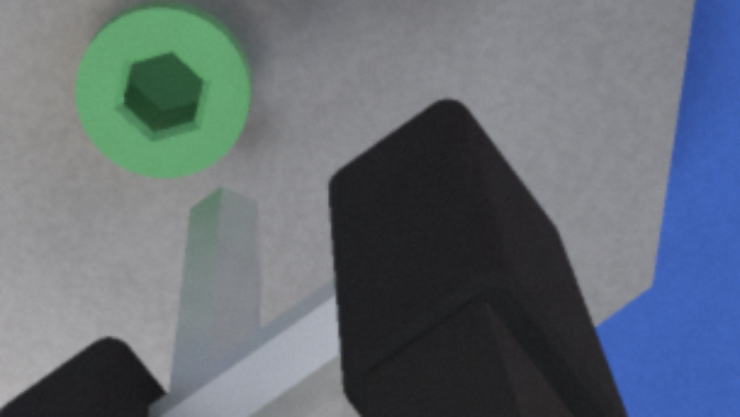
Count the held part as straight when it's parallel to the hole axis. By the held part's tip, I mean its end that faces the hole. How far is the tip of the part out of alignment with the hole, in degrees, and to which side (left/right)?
3 degrees, left
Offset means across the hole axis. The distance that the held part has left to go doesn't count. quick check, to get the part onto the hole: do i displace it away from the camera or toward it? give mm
toward the camera, 5.0 mm
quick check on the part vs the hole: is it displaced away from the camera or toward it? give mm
away from the camera, 5.0 mm
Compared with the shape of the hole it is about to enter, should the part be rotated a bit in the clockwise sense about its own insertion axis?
Yes
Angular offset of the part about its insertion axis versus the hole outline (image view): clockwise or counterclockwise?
counterclockwise
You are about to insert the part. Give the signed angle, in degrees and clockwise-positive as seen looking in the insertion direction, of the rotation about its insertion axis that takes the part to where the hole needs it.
+20°
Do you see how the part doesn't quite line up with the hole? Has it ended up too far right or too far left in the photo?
It's ended up too far right.
